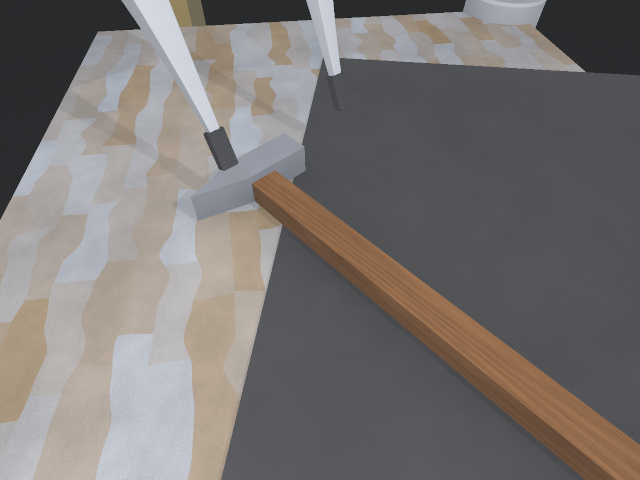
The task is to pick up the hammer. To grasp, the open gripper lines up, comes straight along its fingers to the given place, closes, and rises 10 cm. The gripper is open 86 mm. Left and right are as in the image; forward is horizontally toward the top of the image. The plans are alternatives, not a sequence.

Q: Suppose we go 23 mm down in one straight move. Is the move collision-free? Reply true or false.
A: false

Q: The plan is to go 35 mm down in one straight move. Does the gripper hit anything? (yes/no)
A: yes

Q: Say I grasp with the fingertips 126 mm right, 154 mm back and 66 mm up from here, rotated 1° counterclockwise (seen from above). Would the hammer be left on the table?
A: Yes

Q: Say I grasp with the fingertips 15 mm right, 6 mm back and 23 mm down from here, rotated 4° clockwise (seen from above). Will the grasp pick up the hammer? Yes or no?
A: No

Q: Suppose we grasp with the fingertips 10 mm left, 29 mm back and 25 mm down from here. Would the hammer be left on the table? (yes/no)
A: no

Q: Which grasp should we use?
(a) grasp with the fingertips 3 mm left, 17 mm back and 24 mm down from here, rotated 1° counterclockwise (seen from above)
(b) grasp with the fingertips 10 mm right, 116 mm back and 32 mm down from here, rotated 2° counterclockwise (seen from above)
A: (a)

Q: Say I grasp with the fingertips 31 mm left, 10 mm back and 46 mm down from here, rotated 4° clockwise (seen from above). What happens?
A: A finger hits the table on the way in.

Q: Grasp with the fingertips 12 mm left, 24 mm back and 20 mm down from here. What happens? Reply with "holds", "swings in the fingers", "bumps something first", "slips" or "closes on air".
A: holds

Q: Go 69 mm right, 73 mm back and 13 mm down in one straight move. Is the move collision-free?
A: Yes

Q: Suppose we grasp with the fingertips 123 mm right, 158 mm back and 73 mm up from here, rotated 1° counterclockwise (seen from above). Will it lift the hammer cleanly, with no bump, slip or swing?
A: No
